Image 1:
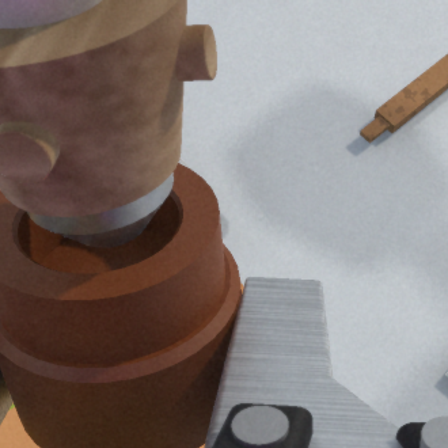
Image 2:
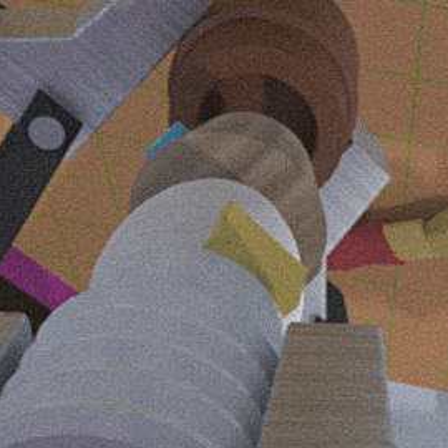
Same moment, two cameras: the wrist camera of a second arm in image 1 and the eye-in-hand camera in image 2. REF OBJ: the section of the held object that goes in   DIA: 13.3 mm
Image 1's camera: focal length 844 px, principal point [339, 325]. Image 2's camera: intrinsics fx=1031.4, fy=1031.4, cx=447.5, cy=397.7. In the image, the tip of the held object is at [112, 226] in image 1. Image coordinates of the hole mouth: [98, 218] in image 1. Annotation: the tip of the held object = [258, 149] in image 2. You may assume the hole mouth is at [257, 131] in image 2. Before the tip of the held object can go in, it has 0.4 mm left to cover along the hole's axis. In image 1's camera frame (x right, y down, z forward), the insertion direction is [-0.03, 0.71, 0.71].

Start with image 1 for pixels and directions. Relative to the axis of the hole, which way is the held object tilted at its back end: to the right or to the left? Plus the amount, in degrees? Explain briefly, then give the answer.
Tip at [112, 226]
20 mm back along its center line: [46, 20]
If it were straight, that would be at [69, 20]
The difference has a component of 23.2 px to the left
At about 13.45 px/mm, that's 23.2 / 13.45 = 1.7 mm
Its back end leans asin(1.7 / 20) = 5° that way, so its tip points to the right
=> Left, 5°
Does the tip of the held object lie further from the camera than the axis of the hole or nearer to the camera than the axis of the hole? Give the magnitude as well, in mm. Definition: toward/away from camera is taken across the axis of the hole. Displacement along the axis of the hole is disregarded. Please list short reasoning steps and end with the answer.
Image 1: tip at [112, 226], hole at [98, 218]
Image 2: tip at [258, 149], hole at [257, 131]
Let g be the gap along the axis, d the offset away from image 1's camera, and s the offset to the right in image 1
s ≈ 1.0 mm
In image 1 it looks -0.9 mm out along the axis: 0.8 g + 0.59 d = -0.9
In image 2 it looks 2.2 mm out along the axis: 0.45 g - 0.88 d + 0.16 s = 2.2
Solving: g = 0.4 mm, d = -2.1 mm
=> Nearer, 2.1 mm
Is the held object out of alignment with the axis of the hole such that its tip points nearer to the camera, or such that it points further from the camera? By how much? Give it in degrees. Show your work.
Tip at [112, 226]
20 mm back along its center line: [46, 20]
If it were straight, that would be at [69, 20]
The difference has a component of 3.9 px further from the camera
At about 5.77 px/mm, that's 3.9 / 5.77 = 0.7 mm
Its back end leans asin(0.7 / 20) = 2° that way, so its tip points nearer to the camera
=> Nearer, 2°
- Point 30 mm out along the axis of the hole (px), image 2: [232, 256]
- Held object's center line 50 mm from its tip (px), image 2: [173, 365]
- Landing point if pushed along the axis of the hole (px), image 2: [259, 147]
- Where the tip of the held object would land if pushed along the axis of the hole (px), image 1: [113, 229]
